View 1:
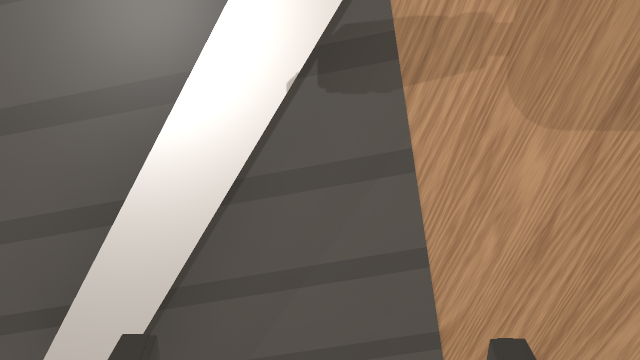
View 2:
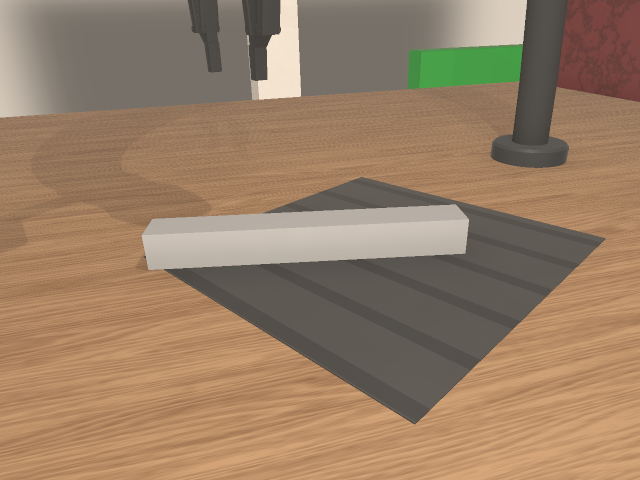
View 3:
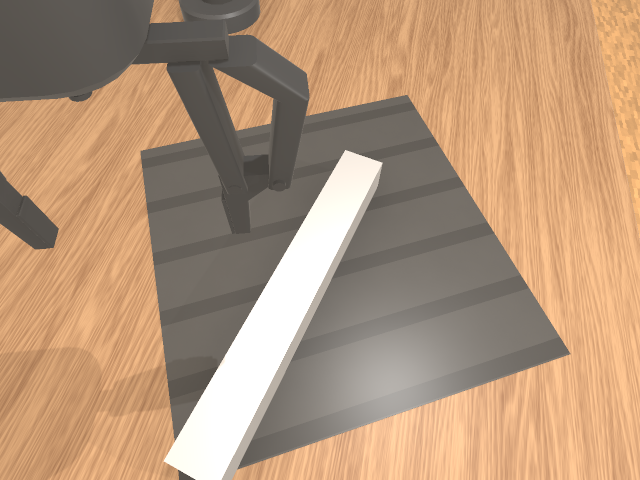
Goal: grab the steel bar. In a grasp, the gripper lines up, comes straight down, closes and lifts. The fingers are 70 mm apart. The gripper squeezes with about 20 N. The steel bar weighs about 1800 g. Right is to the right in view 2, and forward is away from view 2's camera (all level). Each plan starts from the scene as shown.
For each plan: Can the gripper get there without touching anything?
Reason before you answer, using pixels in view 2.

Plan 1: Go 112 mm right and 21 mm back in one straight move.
Path of the gripper's tip: (235, 75) to (387, 74)
Height above the table: 132 mm to 132 mm
Nothing is in the way.
Answer: Yes

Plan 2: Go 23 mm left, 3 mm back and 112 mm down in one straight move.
Path of the gripper's tip: (235, 75) to (220, 216)
Height above the table: 132 mm to 20 mm
After 106 mm, a finger hits the steel bar at (244, 217).
Answer: No

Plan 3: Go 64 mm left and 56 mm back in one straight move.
Path of the gripper's tip: (235, 75) to (123, 88)
Height above the table: 132 mm to 132 mm
Nothing is in the way.
Answer: Yes
